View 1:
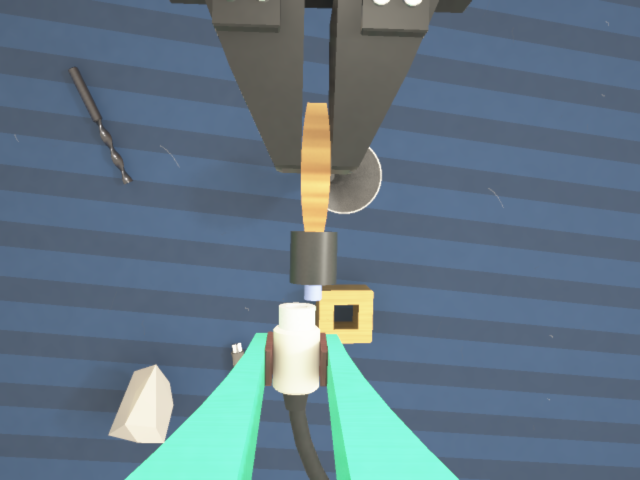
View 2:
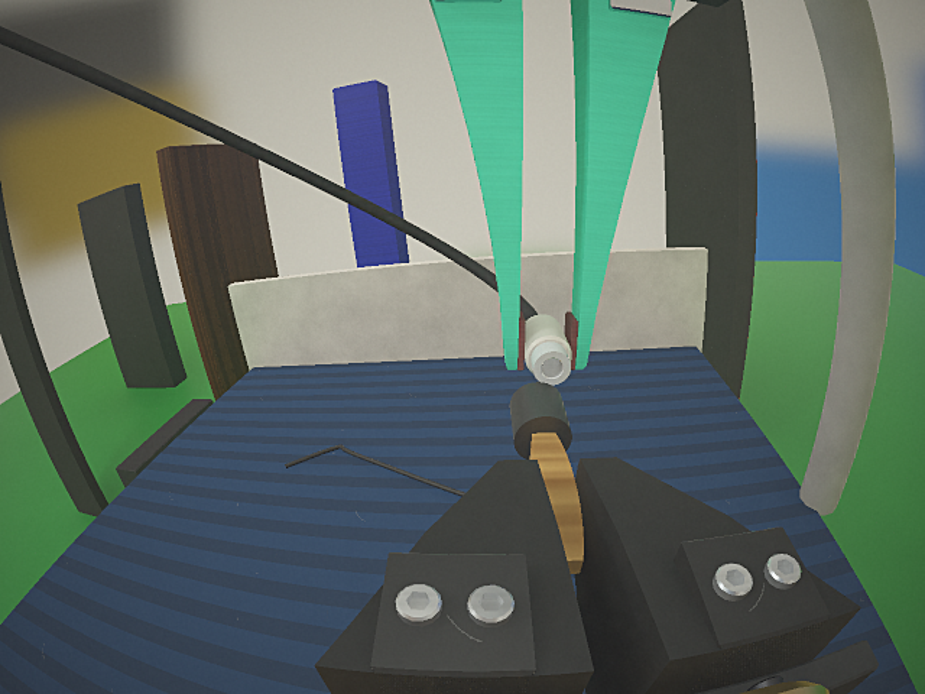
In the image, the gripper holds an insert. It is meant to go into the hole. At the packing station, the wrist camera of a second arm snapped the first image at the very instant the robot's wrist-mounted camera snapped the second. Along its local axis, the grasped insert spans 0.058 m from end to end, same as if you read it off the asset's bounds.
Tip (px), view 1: (312, 299)
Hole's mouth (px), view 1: (297, 306)
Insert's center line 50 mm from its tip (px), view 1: (316, 133)
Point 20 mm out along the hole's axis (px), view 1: (298, 236)
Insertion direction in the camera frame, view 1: [-0.02, 1.00, 0.07]
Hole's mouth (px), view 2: (552, 368)
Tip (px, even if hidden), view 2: (534, 394)
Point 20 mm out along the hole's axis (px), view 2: (565, 408)
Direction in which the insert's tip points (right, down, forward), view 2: [0.02, -0.46, 0.89]
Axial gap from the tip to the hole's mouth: 1 mm
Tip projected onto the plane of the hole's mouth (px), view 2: (533, 393)
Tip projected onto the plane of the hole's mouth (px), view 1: (312, 301)

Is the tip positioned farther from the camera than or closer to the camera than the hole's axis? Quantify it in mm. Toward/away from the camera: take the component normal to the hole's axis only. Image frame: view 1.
Farther, 8 mm

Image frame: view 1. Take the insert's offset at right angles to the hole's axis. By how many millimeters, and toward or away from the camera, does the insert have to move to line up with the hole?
8 mm toward the camera.

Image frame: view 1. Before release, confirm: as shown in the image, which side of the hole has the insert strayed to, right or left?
Right

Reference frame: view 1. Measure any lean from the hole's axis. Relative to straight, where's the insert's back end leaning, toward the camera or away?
It's leaning away from the camera.

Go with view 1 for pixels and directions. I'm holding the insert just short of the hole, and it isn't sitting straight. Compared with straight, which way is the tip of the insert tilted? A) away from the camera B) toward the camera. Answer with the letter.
B
